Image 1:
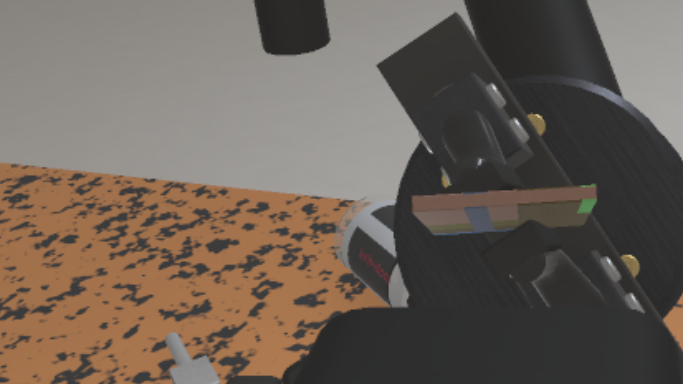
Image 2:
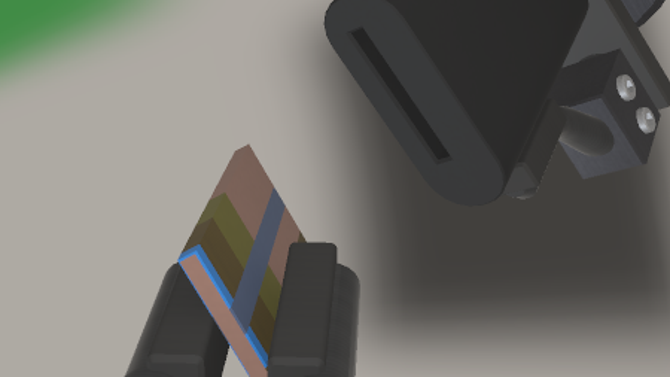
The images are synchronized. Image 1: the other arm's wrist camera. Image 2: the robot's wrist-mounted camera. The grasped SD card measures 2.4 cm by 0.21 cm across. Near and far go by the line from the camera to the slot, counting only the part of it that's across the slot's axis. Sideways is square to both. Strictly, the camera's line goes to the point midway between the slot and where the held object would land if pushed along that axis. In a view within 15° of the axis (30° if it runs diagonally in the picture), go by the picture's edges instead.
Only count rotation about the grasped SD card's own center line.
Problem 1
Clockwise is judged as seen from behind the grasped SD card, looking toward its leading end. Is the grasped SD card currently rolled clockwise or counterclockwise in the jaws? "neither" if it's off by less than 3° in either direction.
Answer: Counterclockwise

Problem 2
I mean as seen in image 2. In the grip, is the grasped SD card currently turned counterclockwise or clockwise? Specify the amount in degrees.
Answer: Counterclockwise, 30°

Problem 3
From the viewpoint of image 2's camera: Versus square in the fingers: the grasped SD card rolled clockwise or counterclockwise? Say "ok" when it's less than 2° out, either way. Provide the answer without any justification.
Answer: Counterclockwise
